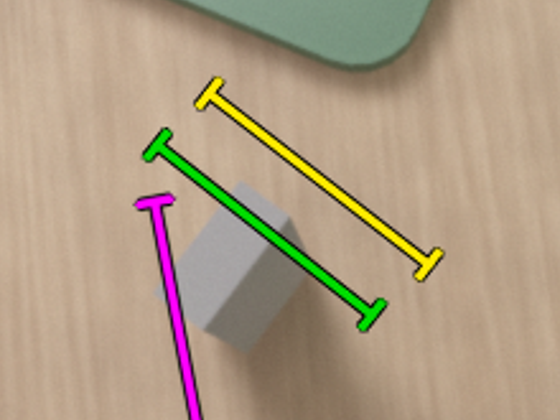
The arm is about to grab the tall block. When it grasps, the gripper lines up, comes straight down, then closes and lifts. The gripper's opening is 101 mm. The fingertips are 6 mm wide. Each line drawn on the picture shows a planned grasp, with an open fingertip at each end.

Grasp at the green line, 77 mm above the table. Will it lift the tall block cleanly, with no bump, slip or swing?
Yes.
